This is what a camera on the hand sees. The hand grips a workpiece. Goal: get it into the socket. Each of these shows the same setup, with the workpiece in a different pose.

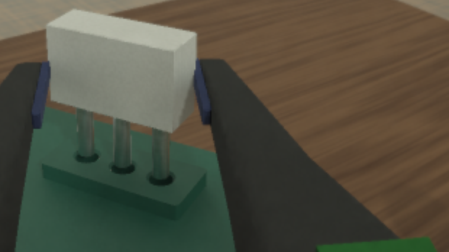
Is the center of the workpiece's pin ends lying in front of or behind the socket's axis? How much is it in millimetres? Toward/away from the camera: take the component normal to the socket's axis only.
Behind, 0.3 mm
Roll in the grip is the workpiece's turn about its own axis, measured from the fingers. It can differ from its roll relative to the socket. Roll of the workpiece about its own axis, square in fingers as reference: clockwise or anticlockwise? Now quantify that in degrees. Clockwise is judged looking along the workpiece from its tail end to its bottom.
Clockwise, 31 degrees
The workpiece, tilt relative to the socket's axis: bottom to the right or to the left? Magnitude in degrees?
0 degrees
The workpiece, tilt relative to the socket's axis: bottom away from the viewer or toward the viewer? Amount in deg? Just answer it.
0 degrees
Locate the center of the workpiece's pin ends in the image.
[122, 163]
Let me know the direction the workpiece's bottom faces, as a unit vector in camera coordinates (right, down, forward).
[0.01, 0.89, 0.45]
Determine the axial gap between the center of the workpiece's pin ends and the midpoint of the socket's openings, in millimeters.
0.8 mm

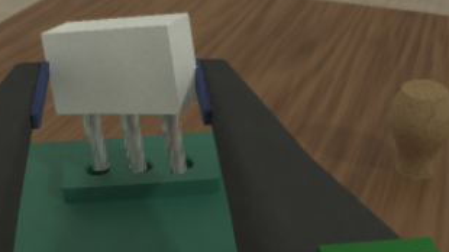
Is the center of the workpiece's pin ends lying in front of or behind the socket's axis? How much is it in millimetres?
In front, 7.6 mm
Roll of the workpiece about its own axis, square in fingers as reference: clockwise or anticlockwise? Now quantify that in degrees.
Clockwise, 29 degrees
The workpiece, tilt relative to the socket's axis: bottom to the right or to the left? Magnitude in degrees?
Right, 6 degrees
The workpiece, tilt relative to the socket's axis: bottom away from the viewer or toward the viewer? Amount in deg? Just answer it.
Toward, 10 degrees
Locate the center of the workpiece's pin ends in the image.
[138, 169]
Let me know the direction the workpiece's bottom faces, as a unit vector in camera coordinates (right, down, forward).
[0.16, 0.95, 0.26]
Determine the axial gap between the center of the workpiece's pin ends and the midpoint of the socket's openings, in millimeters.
3.3 mm

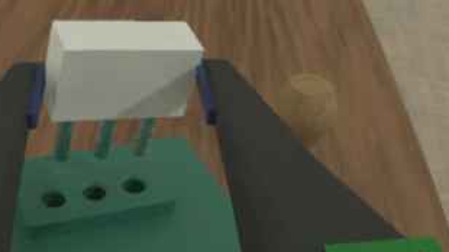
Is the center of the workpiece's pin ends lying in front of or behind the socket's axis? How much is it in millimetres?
Behind, 7.4 mm
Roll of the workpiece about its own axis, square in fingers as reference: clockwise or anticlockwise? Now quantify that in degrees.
Anticlockwise, 16 degrees
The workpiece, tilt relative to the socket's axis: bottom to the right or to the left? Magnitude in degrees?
Left, 7 degrees
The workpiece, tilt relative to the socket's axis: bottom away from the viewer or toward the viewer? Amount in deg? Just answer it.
Away, 5 degrees
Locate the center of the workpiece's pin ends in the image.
[100, 153]
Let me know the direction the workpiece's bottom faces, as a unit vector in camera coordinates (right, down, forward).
[-0.21, 0.79, 0.58]
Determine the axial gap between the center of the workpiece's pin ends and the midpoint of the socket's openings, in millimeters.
8.0 mm

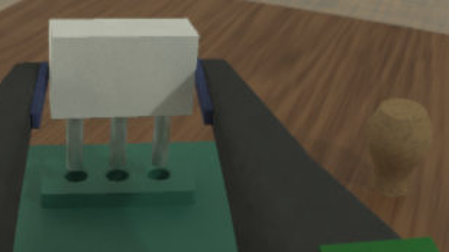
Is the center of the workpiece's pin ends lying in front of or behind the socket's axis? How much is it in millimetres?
In front, 5.0 mm
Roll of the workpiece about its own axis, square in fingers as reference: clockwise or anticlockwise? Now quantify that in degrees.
Anticlockwise, 7 degrees
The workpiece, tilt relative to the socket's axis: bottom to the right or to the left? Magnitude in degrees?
Left, 3 degrees
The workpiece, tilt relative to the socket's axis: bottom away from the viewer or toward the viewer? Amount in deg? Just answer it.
Toward, 1 degree
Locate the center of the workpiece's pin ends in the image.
[117, 165]
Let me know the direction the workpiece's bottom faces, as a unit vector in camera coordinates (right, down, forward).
[-0.05, 0.91, 0.42]
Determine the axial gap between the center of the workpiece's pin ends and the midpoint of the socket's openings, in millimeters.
6.0 mm

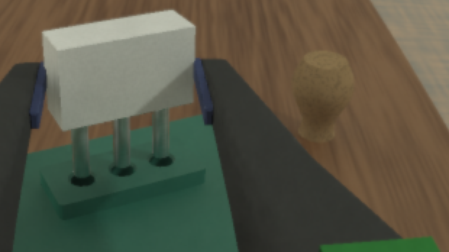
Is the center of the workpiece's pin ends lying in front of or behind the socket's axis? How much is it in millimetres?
Behind, 0.3 mm
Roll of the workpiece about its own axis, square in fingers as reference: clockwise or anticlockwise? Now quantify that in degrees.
Anticlockwise, 22 degrees
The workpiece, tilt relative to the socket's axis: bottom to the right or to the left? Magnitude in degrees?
0 degrees
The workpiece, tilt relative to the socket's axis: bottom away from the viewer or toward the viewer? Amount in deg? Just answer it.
0 degrees
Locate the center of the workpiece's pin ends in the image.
[122, 163]
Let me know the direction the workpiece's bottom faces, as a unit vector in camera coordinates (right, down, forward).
[0.01, 0.89, 0.46]
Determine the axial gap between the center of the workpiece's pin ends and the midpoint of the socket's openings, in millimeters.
1.5 mm

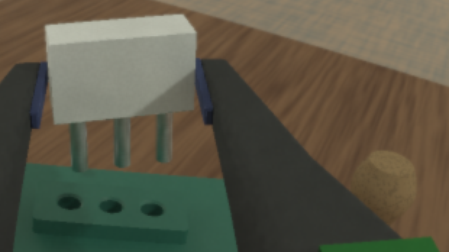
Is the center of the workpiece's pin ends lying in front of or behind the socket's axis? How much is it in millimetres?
Behind, 2.3 mm
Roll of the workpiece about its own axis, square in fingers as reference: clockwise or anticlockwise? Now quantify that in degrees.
Anticlockwise, 9 degrees
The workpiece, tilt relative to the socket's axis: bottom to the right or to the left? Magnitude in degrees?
Right, 7 degrees
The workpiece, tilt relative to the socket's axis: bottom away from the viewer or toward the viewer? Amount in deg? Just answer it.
Away, 1 degree
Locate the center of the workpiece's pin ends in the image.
[122, 163]
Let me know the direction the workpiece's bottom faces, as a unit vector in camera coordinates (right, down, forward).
[0.01, 0.89, 0.46]
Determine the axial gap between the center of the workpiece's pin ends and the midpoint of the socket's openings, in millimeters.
13.1 mm

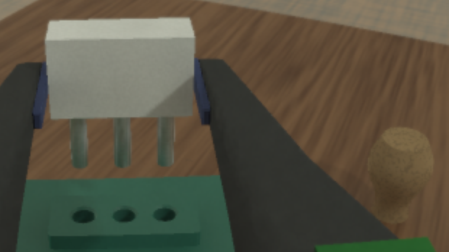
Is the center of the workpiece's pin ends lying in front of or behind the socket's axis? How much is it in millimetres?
0.0 mm
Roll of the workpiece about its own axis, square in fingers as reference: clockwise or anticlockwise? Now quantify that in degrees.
0 degrees
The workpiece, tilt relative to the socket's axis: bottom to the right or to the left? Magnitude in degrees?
0 degrees
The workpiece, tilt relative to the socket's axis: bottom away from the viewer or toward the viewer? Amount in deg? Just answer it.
0 degrees
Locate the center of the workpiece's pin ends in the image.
[122, 163]
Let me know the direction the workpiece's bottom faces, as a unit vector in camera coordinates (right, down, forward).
[0.01, 0.89, 0.46]
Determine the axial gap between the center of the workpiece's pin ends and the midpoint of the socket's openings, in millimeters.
18.0 mm

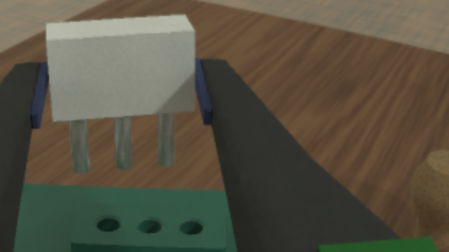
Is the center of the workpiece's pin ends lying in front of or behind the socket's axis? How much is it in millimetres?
Behind, 3.2 mm
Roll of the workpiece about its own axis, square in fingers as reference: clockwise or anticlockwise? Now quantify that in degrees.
Anticlockwise, 5 degrees
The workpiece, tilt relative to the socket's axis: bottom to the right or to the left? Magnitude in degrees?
Right, 1 degree
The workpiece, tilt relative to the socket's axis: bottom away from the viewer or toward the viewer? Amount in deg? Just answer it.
Toward, 3 degrees
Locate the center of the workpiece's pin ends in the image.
[124, 165]
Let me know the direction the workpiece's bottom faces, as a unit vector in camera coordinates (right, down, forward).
[0.03, 0.92, 0.40]
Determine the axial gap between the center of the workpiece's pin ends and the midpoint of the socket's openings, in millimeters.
18.4 mm
